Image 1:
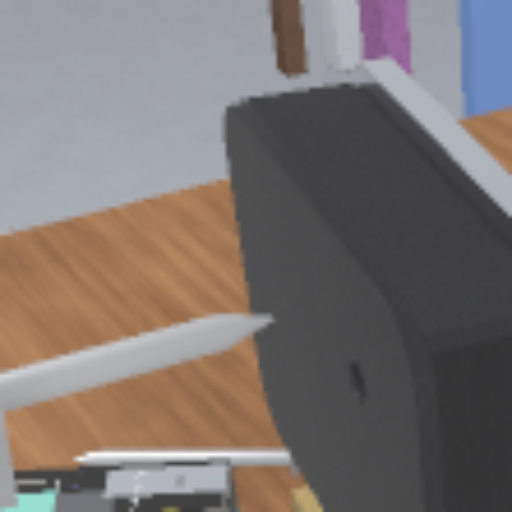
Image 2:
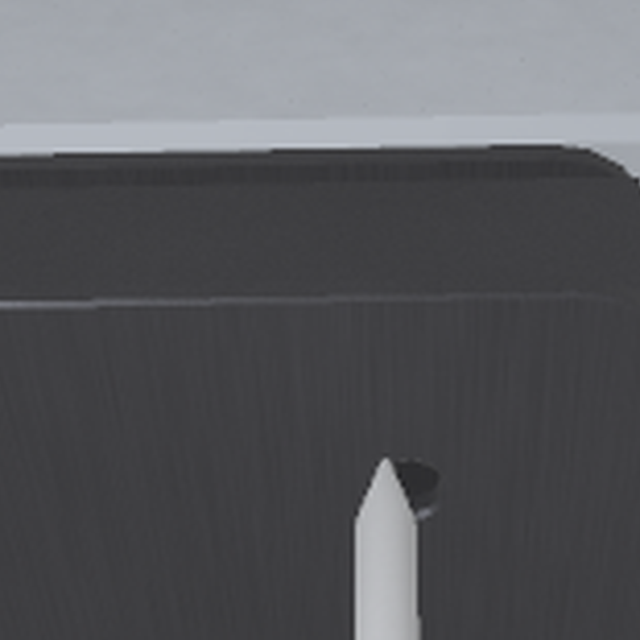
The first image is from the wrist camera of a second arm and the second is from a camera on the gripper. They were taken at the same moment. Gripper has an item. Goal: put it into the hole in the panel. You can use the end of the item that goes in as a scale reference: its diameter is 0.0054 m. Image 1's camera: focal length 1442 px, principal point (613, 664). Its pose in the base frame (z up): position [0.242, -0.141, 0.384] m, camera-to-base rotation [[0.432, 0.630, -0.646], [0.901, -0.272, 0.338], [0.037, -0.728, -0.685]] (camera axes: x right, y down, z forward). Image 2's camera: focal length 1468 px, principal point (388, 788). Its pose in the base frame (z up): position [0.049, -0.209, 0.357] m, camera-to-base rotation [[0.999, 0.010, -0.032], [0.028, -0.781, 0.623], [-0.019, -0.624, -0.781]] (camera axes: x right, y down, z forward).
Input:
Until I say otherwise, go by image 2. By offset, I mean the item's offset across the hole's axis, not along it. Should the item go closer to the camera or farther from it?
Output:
Farther
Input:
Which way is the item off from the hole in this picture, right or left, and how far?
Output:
Left, 2.4 mm
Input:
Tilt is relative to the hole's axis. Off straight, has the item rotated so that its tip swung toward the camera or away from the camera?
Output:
Toward the camera
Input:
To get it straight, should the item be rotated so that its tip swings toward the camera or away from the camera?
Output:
Away from the camera
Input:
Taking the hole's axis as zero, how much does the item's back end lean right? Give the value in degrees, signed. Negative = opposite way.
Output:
0
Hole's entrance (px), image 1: (357, 383)
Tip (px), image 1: (272, 317)
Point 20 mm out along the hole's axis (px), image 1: (235, 411)
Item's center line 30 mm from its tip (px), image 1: (76, 372)
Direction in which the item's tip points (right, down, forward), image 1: [0.89, -0.34, 0.31]
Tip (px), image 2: (385, 462)
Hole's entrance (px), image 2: (410, 490)
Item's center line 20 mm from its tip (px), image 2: (386, 624)
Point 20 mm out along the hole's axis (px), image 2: (412, 626)
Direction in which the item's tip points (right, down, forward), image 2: [-0.01, -0.82, 0.57]
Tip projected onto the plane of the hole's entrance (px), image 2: (385, 385)
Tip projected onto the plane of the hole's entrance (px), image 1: (345, 302)
